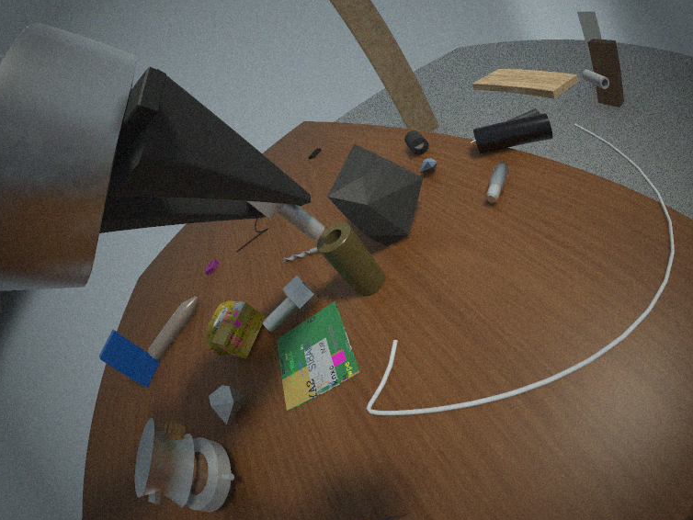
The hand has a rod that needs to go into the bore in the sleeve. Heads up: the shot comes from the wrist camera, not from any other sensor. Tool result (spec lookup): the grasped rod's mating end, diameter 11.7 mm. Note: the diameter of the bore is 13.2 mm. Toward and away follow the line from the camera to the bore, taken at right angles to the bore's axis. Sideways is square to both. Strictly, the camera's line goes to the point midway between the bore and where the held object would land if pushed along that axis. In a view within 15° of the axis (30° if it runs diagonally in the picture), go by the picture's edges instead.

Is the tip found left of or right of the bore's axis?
Left

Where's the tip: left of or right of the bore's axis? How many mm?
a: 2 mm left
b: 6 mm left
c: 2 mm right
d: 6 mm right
b

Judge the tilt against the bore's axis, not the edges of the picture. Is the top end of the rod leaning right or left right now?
Left

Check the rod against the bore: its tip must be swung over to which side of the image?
Left

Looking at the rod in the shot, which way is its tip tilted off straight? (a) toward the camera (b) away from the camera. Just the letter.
a

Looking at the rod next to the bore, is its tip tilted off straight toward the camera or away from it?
Its tip is tilted off toward the camera.
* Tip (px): (318, 232)
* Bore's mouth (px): (332, 236)
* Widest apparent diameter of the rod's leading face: 18 px
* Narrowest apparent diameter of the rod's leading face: 6 px
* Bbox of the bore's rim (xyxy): [324, 229, 341, 244]
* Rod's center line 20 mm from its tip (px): (294, 213)
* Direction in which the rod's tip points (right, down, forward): [0.68, 0.54, 0.50]
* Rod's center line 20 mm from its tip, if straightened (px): (299, 210)
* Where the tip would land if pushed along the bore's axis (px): (325, 241)
